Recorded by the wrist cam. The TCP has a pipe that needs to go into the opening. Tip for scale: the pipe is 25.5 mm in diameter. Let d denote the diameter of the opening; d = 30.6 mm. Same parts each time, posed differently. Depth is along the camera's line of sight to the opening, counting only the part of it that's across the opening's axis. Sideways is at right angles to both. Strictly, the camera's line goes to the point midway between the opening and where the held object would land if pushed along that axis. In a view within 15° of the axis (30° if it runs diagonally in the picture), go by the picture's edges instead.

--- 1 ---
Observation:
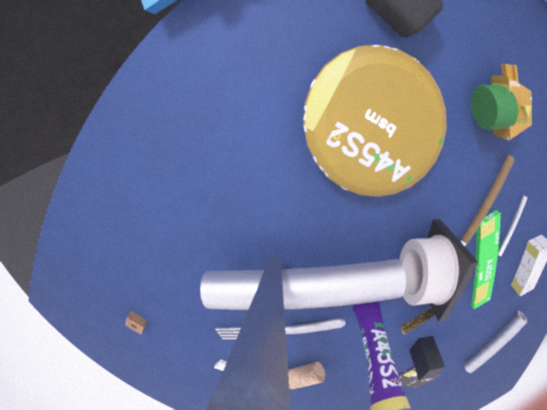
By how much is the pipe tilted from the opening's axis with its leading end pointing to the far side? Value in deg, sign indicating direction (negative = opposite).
-2

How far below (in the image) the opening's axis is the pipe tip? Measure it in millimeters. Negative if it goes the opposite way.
3.4

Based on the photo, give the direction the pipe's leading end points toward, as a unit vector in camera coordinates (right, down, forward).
[0.99, -0.07, -0.09]

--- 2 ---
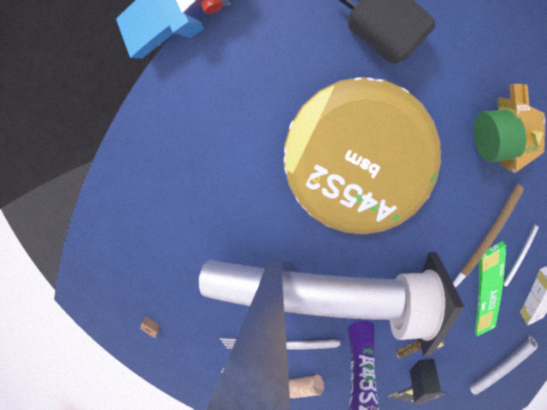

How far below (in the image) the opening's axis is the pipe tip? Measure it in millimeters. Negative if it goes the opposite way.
-4.7

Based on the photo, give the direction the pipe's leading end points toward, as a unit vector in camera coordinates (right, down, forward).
[0.97, 0.07, -0.21]

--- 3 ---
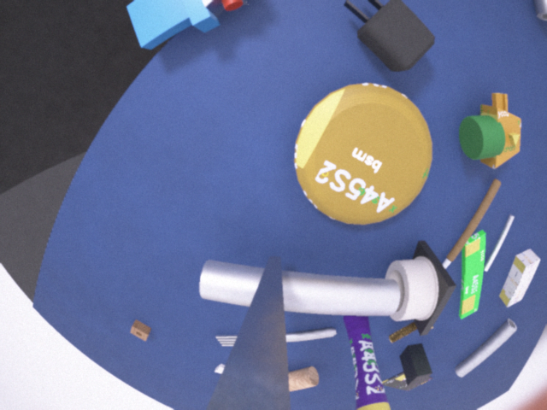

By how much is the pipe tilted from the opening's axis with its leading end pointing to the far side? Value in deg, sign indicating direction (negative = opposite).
6

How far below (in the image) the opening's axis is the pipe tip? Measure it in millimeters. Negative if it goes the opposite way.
4.1

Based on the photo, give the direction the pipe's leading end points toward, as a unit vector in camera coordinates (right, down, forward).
[0.99, 0.13, -0.01]

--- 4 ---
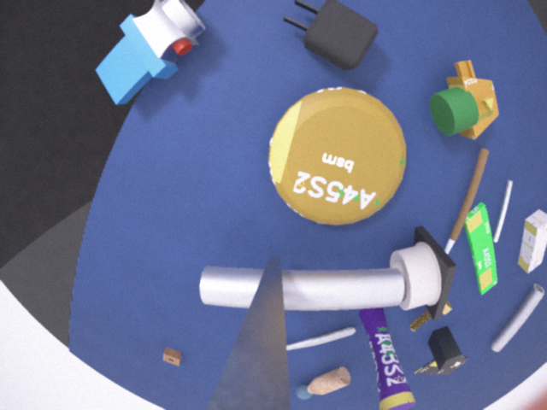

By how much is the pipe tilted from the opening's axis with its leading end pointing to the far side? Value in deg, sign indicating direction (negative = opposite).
8

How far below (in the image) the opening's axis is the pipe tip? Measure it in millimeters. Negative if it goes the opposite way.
3.5

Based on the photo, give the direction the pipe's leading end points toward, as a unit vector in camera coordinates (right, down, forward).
[1.00, 0.01, -0.07]

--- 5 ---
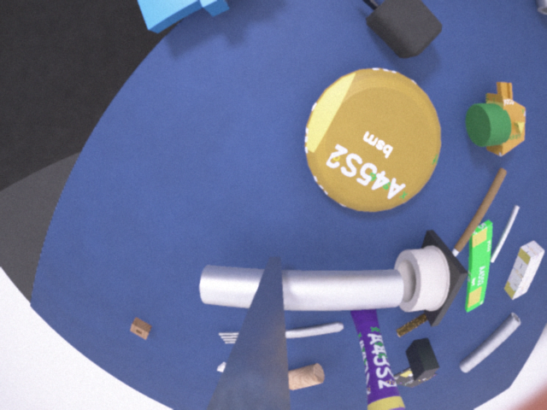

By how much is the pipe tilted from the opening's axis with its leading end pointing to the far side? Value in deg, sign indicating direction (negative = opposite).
1

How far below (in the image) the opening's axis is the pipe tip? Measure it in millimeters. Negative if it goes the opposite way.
4.2

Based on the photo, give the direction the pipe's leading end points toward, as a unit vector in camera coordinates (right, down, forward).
[1.00, 0.03, -0.06]

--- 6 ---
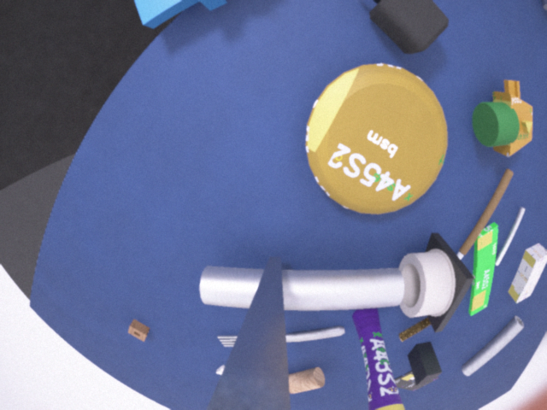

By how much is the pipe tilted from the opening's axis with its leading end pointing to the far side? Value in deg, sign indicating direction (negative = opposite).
0

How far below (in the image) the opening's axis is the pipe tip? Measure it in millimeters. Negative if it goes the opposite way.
0.0

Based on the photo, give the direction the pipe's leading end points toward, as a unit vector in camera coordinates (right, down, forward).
[1.00, 0.01, -0.07]

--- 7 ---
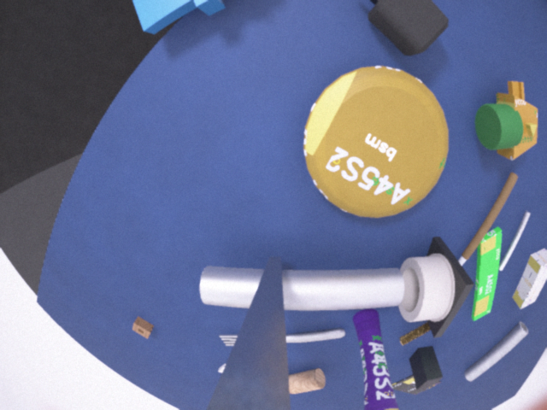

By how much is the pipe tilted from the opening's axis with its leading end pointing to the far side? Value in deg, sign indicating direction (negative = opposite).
2

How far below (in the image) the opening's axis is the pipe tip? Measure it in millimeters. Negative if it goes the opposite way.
-2.7

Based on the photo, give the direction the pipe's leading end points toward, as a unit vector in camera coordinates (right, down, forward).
[1.00, 0.01, -0.07]

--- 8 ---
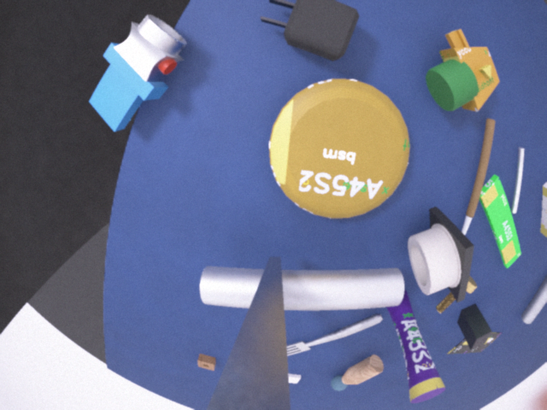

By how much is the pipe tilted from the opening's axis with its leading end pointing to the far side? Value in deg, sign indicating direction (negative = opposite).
16

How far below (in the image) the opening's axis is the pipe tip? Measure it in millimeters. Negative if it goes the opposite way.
8.5

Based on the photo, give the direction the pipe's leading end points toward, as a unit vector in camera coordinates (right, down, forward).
[1.00, 0.01, -0.07]
